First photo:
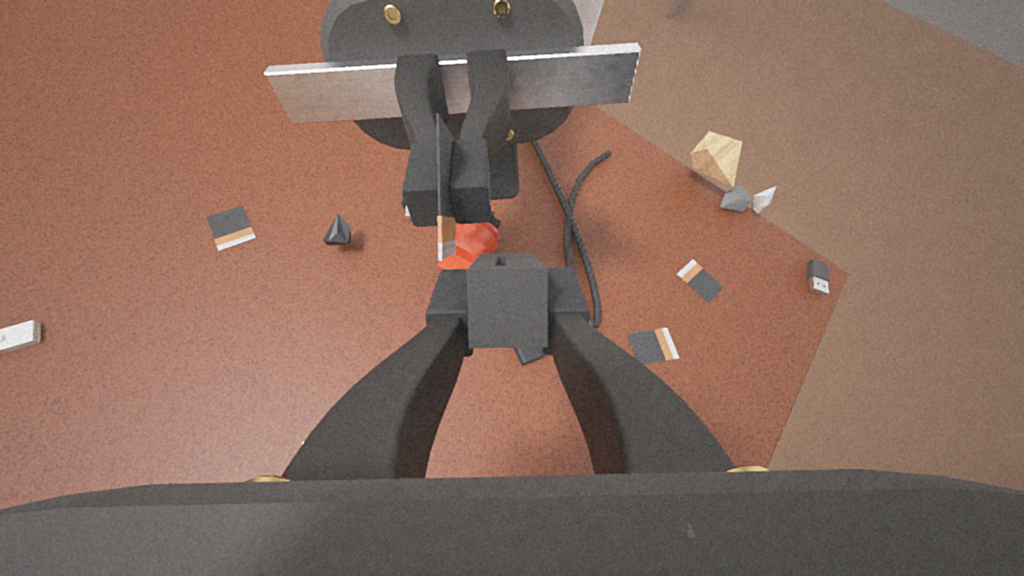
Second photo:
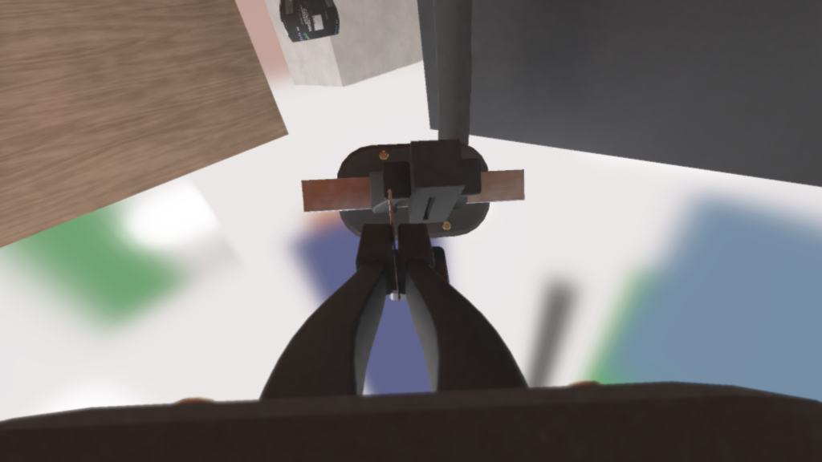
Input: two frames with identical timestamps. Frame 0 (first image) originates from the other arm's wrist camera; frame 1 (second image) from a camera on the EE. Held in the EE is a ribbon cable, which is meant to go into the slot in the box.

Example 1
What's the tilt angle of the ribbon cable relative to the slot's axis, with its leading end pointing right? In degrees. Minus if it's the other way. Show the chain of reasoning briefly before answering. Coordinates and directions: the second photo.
Leading end at [390, 203]
30 mm back along its center line: [398, 295]
If it were straight, that would be at [396, 295]
The difference has a component of 2.6 px right
At about 3.28 px/mm, that's 2.6 / 3.28 = 0.8 mm
Its rear end leans asin(0.8 / 30) = 2° that way, so its leading end points left
=> -2
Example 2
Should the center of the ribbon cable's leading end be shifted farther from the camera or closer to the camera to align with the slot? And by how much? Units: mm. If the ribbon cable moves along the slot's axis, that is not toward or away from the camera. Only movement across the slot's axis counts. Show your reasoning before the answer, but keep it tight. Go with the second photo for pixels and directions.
The second photo: leading end at [390, 203], slot at [428, 210]
The first photo: leading end at [448, 256], slot at [501, 259]
Let g be the gap along the axis, d the offset away from the second photo's camera, and s the offset to the right in the second photo
s ≈ -13.1 mm
In the second photo it looks -3.6 mm out along the axis: 0.94 g + 0.33 d + 0.02 s = -3.6
In the first photo it looks 1.1 mm out along the axis: 1.0 g - 0.09 d + 0.01 s = 1.1
Solving: g = 0.3 mm, d = -10.8 mm
=> farther, 10.8 mm
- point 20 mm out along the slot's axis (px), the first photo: [499, 171]
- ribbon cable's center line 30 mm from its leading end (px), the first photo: [446, 134]
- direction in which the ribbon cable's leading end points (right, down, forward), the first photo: [-0.01, 0.98, 0.17]
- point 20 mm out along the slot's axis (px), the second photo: [434, 264]
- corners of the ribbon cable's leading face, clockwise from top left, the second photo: [388, 189], [390, 189], [392, 214], [389, 214]
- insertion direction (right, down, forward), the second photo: [-0.08, -0.96, 0.27]
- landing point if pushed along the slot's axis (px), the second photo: [390, 202]
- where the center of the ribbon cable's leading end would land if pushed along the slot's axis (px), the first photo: [448, 257]
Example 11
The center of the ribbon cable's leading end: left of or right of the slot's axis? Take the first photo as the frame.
left
